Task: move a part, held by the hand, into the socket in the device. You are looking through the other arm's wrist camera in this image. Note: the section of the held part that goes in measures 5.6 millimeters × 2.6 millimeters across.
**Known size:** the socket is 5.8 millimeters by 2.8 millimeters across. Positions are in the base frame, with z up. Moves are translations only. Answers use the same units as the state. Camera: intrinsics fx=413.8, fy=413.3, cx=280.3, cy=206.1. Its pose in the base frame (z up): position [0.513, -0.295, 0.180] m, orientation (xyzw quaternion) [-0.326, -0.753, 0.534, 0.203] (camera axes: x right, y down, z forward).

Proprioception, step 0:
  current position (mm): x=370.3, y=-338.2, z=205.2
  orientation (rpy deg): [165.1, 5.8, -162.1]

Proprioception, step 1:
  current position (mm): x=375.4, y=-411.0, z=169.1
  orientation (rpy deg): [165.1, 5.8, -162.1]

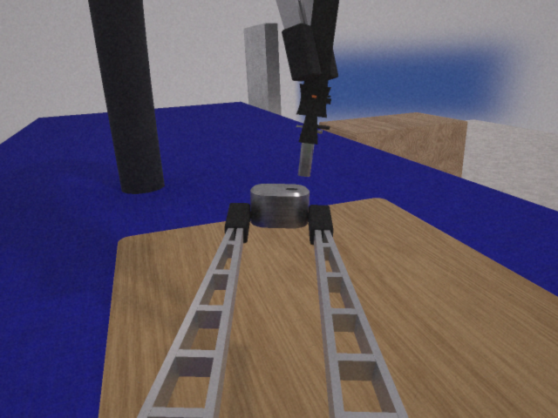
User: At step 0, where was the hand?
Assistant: x=370.3, y=-338.2, z=205.2
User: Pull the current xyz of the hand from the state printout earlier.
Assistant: x=375.4, y=-411.0, z=169.1
